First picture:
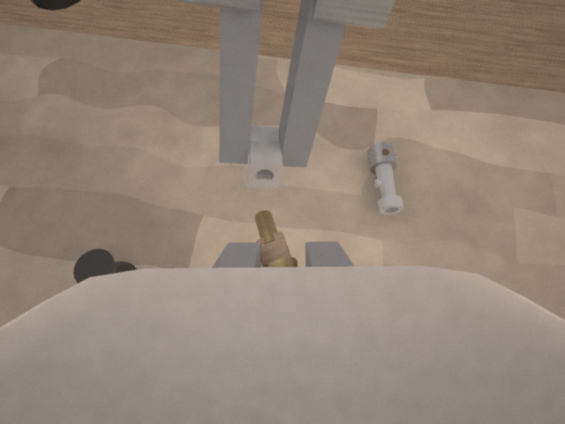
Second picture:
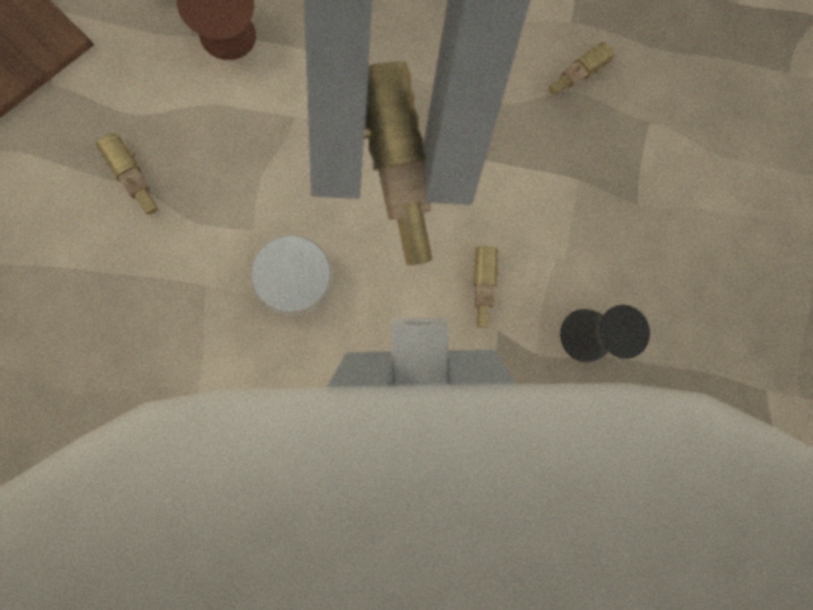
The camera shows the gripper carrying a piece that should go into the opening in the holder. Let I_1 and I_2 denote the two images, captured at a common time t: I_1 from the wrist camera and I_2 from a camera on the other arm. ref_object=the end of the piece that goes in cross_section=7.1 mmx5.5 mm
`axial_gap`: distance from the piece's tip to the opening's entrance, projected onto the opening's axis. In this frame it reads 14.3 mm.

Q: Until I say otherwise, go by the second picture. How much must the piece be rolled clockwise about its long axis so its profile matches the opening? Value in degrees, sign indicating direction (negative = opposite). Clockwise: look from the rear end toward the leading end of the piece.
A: +23.7
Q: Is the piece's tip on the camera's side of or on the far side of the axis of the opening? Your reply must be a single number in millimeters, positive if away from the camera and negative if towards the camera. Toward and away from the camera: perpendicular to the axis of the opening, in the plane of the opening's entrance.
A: +7.9
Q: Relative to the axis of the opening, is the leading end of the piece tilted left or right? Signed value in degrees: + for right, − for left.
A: +10.2
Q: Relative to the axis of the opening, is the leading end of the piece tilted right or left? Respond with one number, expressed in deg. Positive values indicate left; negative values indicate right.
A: -10.2
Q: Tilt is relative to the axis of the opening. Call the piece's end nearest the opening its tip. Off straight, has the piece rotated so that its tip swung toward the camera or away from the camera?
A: Away from the camera
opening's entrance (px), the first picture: (264, 176)
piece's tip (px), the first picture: (263, 216)
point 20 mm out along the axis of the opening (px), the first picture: (266, 215)
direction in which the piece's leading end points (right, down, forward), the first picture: [-0.26, -0.72, 0.64]
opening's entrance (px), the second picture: (419, 322)
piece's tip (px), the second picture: (419, 262)
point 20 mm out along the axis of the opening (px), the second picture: (417, 240)
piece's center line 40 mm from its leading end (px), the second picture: (386, 100)
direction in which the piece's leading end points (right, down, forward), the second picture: [0.20, 0.96, 0.22]
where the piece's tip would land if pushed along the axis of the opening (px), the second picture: (420, 317)
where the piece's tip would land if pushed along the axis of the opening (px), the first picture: (261, 189)
